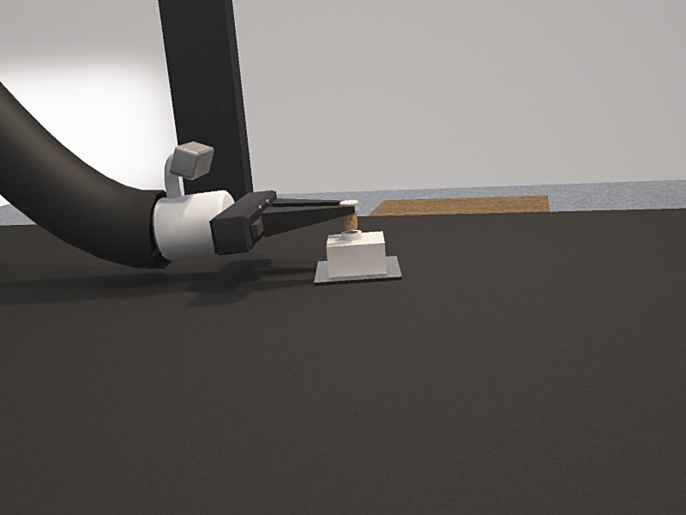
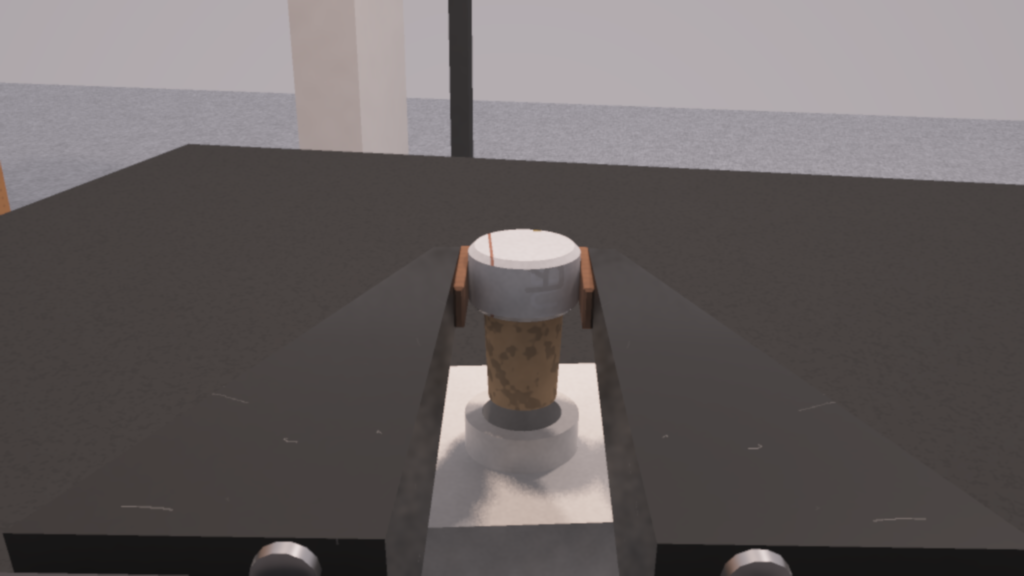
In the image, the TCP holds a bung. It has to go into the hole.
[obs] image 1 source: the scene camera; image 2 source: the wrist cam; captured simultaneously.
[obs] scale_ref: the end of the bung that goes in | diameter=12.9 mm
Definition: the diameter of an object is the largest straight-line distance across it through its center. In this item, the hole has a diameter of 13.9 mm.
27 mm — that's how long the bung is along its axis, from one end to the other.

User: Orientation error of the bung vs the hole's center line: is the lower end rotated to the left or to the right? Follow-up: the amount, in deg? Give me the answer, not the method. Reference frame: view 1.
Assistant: 0 degrees
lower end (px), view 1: (351, 229)
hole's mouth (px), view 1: (351, 232)
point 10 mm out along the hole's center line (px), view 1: (350, 222)
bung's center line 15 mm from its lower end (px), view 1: (350, 213)
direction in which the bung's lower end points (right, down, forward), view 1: [0.08, 0.97, 0.25]
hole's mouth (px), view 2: (521, 410)
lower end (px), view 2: (522, 393)
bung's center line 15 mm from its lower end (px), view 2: (523, 313)
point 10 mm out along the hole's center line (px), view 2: (522, 358)
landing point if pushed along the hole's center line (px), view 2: (522, 410)
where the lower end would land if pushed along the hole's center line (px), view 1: (351, 232)
